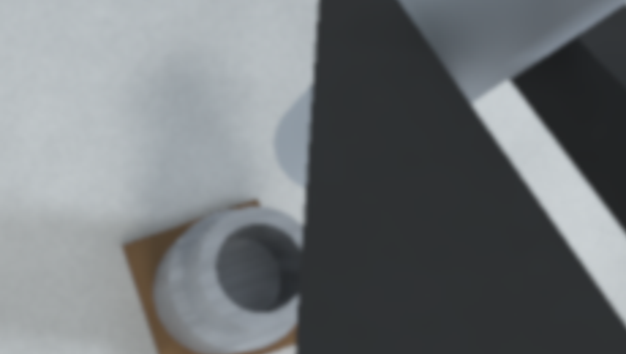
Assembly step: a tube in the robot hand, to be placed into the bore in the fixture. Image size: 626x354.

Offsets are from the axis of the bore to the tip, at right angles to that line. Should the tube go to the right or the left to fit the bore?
It should go to the left.
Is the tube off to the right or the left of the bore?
It's off to the right.
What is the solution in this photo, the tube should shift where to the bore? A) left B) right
A
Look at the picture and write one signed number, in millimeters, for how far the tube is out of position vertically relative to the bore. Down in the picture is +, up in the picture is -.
-12 mm
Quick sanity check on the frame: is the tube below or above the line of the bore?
Above
